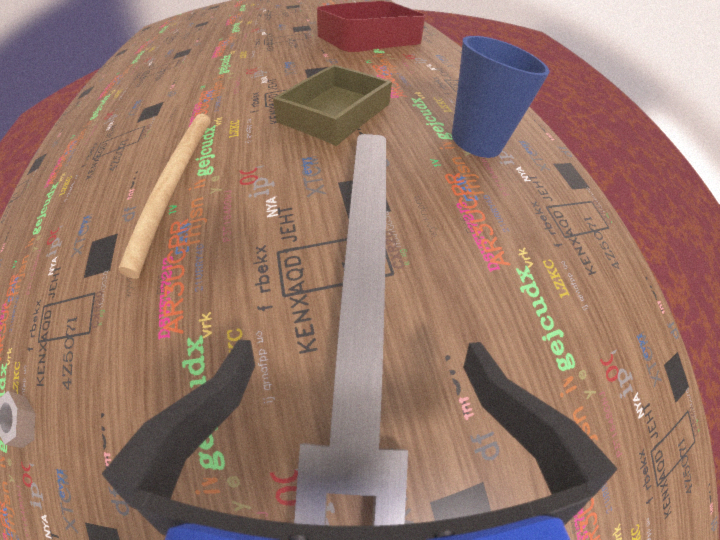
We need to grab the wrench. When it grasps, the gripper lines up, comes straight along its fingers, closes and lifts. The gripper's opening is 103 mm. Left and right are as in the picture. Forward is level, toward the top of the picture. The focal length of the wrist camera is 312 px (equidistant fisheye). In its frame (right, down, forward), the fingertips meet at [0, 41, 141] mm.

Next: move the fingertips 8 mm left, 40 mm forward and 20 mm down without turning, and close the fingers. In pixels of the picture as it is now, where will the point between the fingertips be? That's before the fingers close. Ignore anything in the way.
[344, 297]

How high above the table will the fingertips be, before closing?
14 mm

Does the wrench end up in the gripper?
Yes.
